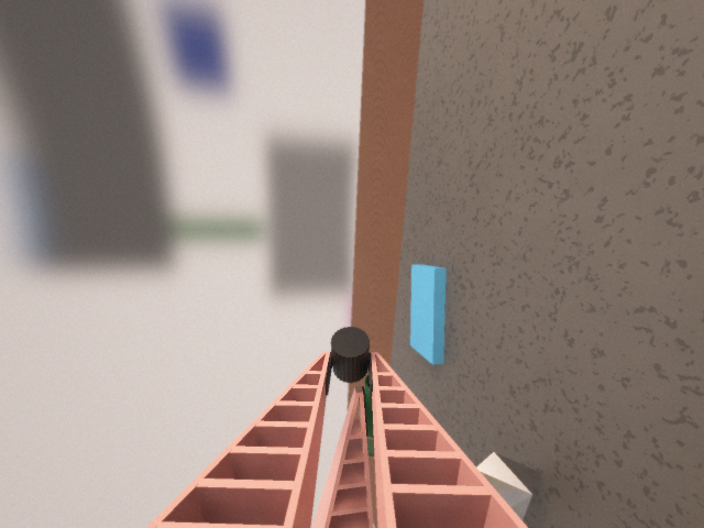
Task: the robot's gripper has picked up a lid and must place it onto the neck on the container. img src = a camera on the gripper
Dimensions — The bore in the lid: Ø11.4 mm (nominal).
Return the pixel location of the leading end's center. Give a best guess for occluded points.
[350, 366]
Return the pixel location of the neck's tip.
[376, 381]
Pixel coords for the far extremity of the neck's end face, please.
[376, 371]
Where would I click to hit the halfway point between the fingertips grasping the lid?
[350, 357]
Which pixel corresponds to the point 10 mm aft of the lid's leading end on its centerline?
[350, 353]
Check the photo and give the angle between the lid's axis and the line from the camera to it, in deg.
35
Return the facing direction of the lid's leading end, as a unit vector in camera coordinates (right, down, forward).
[0.00, 0.82, 0.57]
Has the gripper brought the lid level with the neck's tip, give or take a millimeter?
Yes
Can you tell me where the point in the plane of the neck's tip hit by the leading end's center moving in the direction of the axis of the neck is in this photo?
[350, 366]
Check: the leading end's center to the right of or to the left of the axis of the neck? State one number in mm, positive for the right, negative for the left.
-12.4
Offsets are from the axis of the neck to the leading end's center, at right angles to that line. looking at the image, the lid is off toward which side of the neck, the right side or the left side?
the left side
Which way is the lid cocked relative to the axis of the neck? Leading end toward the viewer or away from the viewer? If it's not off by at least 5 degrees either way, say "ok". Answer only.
ok
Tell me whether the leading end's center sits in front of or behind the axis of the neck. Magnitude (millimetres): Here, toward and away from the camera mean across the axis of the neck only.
7.0 mm behind
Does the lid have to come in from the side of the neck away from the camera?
Yes
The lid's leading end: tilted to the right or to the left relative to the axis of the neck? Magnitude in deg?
0 degrees
